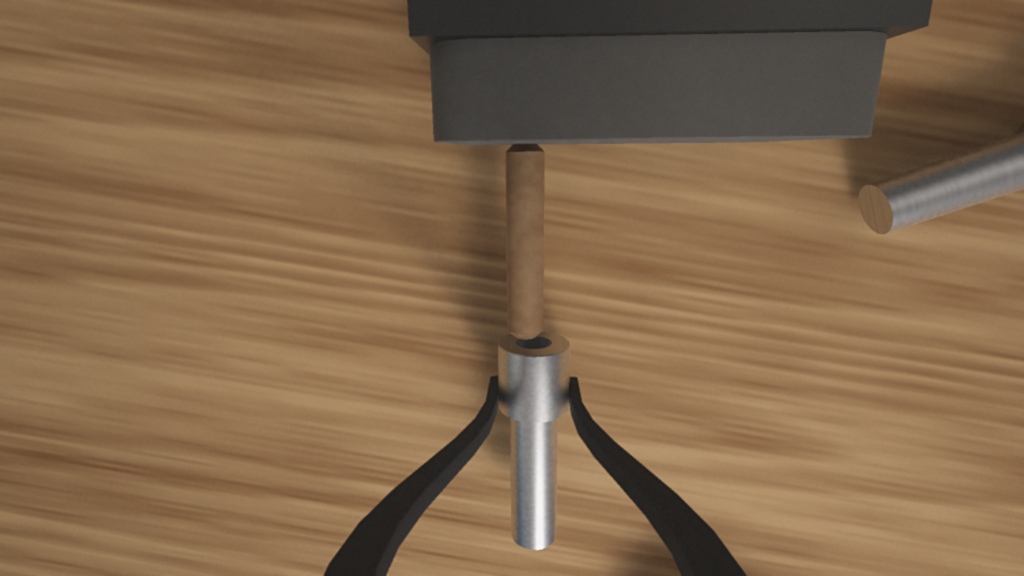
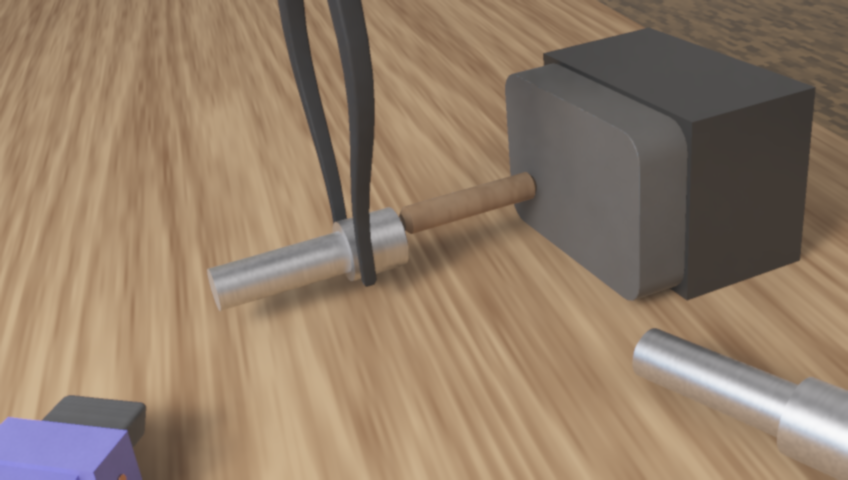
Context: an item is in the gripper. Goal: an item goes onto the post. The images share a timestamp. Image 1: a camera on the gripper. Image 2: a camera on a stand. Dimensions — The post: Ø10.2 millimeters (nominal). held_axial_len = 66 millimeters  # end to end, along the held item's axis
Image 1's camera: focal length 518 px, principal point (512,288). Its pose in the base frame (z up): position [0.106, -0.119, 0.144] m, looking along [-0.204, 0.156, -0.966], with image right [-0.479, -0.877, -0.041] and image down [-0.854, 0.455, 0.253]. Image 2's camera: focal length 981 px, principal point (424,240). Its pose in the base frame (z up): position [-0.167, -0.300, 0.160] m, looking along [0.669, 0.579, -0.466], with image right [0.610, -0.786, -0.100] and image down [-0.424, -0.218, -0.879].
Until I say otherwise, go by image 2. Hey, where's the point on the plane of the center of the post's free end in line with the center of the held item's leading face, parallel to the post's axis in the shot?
(406,233)
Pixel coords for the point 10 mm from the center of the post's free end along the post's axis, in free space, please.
(376,229)
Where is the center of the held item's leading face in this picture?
(397,235)
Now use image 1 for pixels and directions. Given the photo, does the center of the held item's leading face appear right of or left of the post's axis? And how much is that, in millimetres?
right, 2.4 mm
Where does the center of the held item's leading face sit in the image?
(533,342)
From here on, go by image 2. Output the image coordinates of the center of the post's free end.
(402,221)
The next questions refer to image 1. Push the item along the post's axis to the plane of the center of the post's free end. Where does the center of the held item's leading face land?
(533,331)
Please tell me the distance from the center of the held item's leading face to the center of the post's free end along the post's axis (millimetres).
3.4 mm
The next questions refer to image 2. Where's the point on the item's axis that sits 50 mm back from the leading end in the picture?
(260,276)
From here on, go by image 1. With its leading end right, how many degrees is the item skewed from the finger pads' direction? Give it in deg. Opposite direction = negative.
0
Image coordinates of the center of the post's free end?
(525,335)
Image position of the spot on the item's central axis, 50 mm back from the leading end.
(533,490)
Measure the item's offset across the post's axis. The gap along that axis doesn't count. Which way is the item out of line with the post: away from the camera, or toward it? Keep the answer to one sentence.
It is out of line away from the camera.
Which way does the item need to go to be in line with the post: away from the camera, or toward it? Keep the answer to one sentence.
It needs to go toward the camera.
